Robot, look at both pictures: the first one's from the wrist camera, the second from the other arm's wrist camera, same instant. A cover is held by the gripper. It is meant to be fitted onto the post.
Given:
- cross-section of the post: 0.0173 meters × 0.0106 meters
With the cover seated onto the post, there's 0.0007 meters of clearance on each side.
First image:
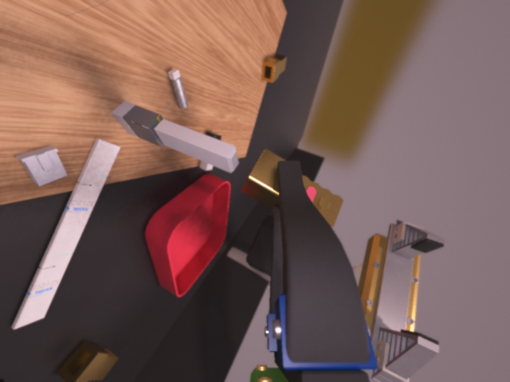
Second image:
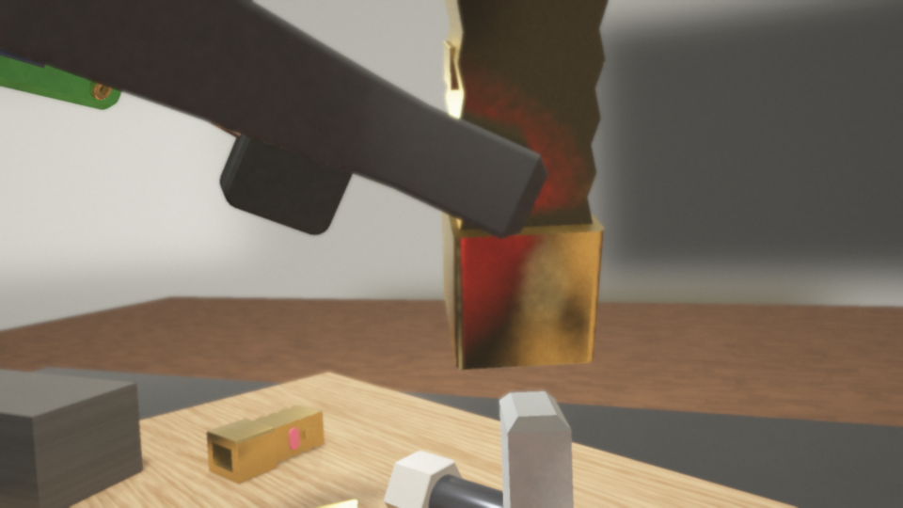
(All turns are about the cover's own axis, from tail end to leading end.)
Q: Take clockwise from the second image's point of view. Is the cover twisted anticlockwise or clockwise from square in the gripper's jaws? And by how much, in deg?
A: 12° anticlockwise
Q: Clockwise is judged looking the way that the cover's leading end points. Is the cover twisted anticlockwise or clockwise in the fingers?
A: anticlockwise
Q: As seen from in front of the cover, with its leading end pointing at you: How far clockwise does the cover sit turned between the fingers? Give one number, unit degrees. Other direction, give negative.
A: 12
